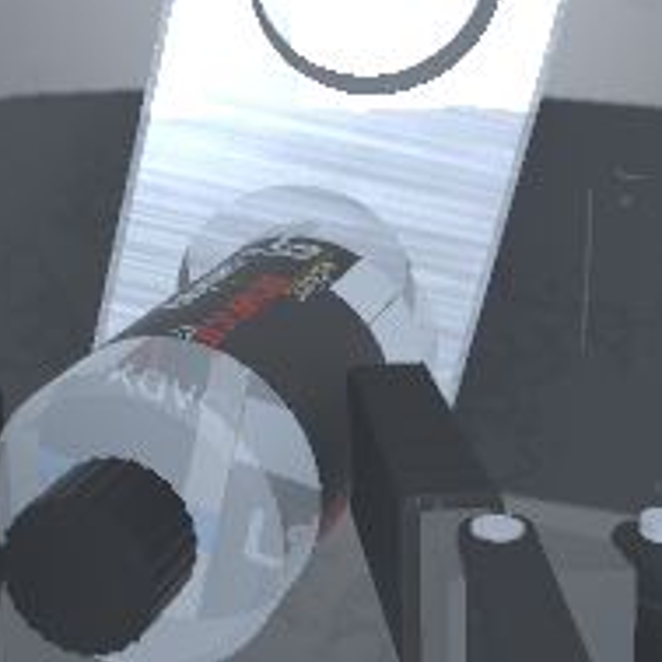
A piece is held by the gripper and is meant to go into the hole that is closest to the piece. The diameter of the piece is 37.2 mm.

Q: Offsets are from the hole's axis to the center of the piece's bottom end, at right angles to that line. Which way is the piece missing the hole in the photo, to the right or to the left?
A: It's missing it to the right.

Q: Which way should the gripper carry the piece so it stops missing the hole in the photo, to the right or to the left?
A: It should carry it to the left.

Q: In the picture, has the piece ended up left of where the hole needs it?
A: No

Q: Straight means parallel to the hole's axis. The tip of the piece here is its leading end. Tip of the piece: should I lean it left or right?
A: Left.

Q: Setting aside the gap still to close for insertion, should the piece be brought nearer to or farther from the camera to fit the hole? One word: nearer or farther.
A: farther
